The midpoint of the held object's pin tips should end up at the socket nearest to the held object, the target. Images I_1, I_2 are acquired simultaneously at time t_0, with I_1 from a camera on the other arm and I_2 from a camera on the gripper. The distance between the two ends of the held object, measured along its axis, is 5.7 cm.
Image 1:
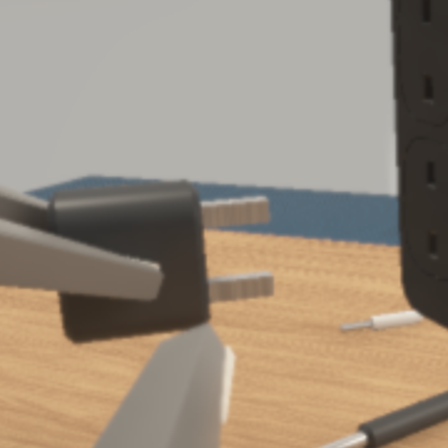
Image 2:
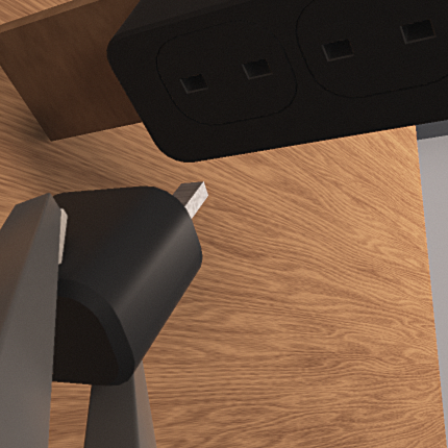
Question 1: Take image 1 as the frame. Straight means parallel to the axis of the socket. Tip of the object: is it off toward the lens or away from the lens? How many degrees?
Toward the lens, 12°

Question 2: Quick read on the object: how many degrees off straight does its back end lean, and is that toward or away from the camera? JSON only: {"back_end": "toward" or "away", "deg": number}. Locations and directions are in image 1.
{"back_end": "away", "deg": 12}

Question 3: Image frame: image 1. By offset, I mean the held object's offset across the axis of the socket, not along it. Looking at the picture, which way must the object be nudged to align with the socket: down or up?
Up

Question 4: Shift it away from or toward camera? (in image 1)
Toward

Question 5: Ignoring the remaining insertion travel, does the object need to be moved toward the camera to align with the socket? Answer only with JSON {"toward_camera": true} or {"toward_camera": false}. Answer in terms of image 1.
{"toward_camera": true}

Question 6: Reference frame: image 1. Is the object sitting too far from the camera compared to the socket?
Yes

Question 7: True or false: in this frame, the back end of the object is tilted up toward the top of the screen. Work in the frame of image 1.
True
